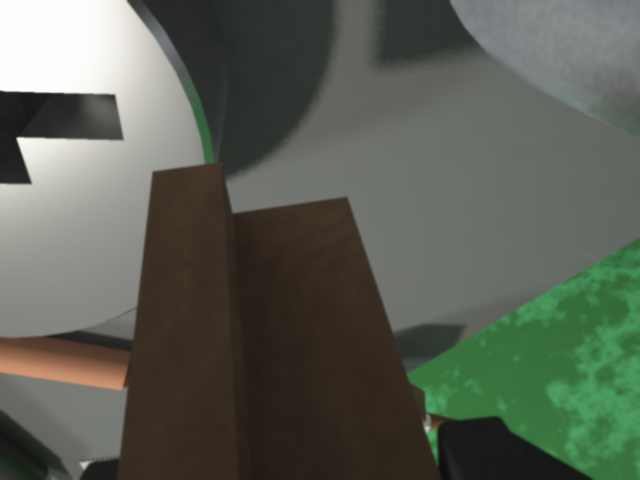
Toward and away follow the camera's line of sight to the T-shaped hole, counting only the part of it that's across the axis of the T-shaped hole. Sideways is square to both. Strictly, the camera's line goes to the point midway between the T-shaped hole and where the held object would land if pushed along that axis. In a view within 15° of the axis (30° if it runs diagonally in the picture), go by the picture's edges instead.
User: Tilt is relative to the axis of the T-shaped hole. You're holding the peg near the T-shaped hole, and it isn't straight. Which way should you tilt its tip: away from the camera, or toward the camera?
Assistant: away
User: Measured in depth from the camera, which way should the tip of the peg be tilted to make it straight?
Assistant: Away from the camera
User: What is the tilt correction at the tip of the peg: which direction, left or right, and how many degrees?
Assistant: Right, 6°
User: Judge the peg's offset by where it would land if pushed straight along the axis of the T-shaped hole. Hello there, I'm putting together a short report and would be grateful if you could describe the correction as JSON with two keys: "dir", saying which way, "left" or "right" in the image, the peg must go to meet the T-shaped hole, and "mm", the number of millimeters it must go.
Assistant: {"dir": "left", "mm": 38.5}
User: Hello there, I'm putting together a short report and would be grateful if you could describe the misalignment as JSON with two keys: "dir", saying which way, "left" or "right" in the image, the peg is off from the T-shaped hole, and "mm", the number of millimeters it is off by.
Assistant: {"dir": "right", "mm": 38.5}
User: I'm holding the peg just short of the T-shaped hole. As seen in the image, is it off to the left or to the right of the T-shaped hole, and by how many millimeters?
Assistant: To the right, 38.5 mm
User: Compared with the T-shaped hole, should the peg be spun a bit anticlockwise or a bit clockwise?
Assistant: clockwise
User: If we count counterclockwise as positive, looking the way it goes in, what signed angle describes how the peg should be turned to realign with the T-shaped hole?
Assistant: -7°
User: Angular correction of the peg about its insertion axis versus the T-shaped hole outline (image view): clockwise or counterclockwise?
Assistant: clockwise
